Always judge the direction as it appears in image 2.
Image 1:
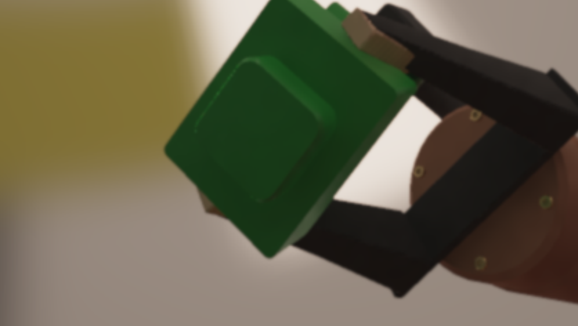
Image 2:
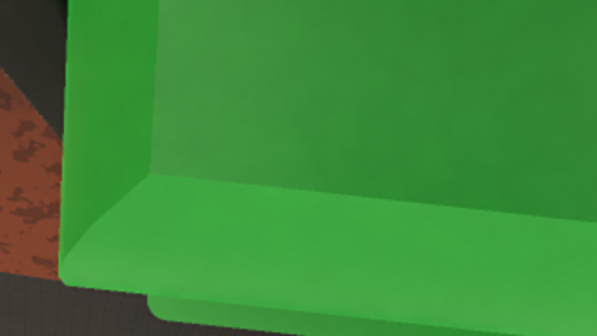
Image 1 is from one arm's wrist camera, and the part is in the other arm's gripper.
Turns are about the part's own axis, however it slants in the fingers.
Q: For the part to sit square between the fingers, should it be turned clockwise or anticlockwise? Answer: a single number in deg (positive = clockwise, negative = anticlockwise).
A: -6
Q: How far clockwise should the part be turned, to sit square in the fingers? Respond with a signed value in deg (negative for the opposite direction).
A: -6
